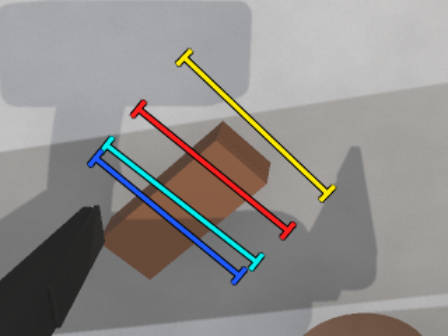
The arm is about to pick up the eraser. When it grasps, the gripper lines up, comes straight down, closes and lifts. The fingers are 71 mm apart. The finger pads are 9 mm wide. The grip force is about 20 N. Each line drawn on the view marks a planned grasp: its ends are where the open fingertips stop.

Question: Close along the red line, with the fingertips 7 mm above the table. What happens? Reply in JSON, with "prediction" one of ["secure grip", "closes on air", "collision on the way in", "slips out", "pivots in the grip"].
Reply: {"prediction": "secure grip"}
